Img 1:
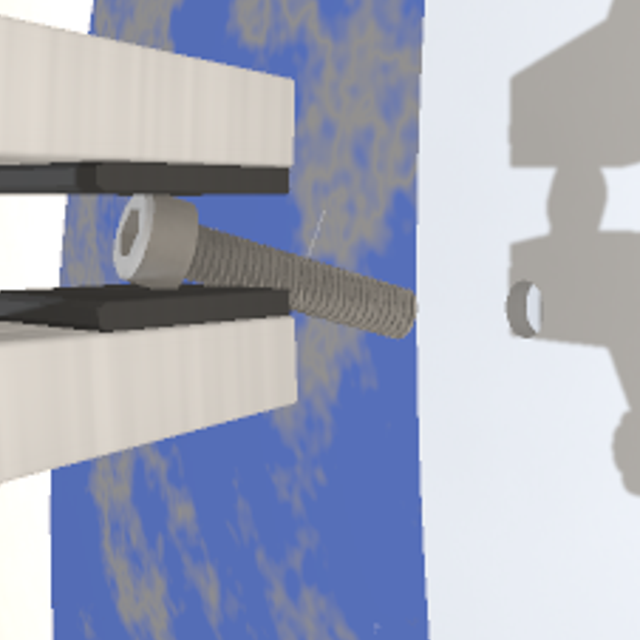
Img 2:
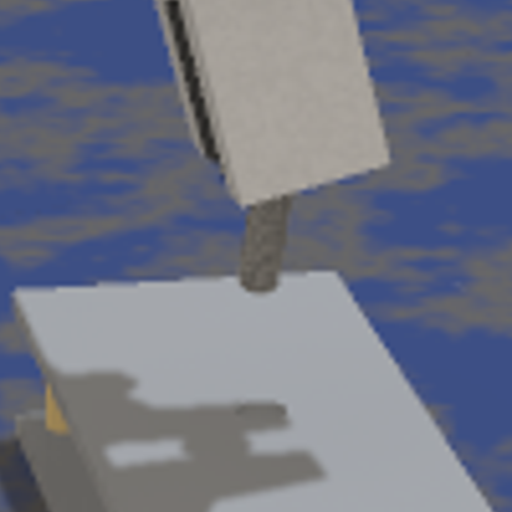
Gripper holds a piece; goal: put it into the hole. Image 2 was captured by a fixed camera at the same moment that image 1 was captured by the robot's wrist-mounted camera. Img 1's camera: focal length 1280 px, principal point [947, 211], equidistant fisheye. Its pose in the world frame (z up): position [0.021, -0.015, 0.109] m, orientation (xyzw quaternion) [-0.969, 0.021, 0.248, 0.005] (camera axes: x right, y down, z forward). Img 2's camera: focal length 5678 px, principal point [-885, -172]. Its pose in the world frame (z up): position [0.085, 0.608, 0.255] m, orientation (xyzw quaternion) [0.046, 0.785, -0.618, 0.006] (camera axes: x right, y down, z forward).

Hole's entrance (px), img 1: [524, 309]
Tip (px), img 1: [403, 314]
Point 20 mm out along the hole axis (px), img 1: [368, 321]
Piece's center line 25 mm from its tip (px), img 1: [167, 244]
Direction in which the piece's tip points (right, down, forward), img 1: [0.54, 0.28, 0.80]
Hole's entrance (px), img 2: [261, 409]
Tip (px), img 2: [257, 283]
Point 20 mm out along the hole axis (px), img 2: [258, 249]
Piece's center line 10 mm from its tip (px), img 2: [269, 212]
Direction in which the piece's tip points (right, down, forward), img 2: [-0.03, 0.87, 0.49]
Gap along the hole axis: 16 mm
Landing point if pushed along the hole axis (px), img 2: [260, 411]
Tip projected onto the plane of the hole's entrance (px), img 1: [526, 305]

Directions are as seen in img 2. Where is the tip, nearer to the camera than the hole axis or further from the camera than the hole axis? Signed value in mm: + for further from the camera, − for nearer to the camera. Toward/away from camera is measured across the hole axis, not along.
0

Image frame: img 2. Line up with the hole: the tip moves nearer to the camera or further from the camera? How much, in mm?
0 mm

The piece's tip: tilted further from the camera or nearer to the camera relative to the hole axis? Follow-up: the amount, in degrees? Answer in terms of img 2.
Further, 15°

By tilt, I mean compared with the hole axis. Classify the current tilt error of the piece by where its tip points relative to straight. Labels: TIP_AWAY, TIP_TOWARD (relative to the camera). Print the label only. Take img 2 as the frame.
TIP_AWAY
